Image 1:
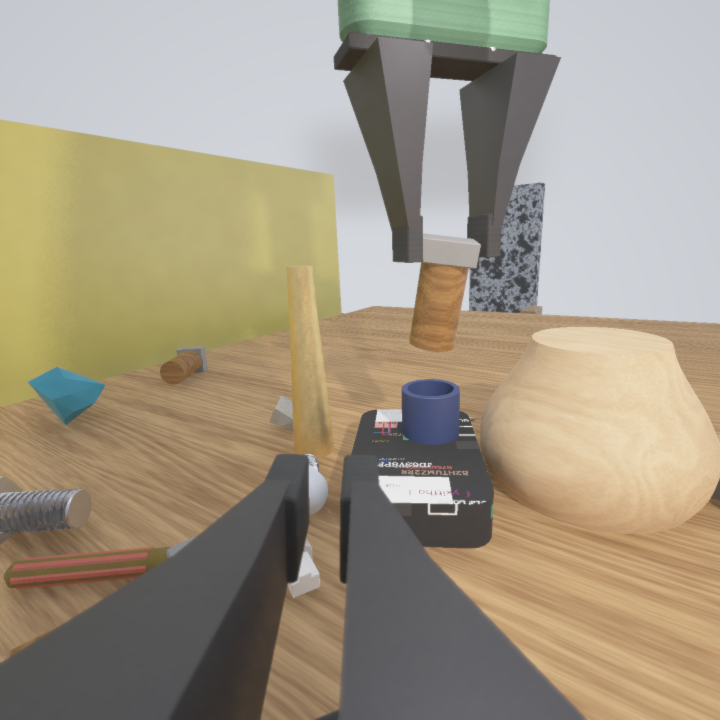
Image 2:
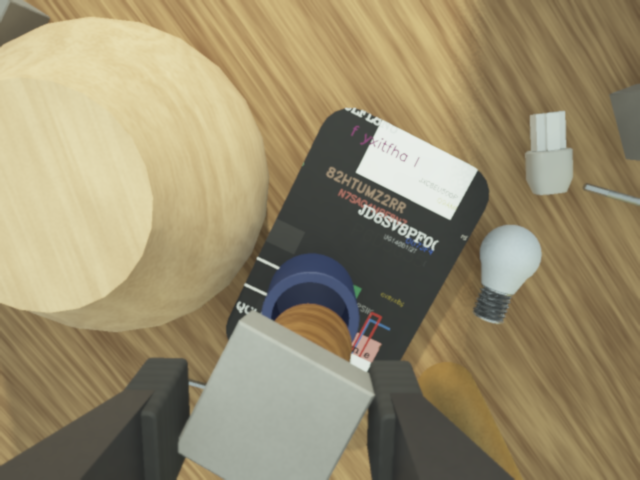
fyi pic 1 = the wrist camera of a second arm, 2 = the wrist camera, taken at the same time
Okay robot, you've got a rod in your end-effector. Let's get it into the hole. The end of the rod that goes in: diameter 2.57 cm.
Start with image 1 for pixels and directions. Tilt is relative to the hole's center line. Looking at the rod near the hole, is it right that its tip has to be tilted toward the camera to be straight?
Yes
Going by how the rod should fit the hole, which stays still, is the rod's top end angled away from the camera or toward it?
The top end is angled 5 degrees toward the camera.
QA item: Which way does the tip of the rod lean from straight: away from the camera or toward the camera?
The tip leans 5° away from the camera.
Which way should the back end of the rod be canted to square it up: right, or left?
It should be canted left.
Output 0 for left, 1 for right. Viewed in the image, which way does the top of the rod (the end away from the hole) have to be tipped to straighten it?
0
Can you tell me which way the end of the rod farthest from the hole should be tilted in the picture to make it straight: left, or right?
Left
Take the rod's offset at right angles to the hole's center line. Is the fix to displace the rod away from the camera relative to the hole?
Yes
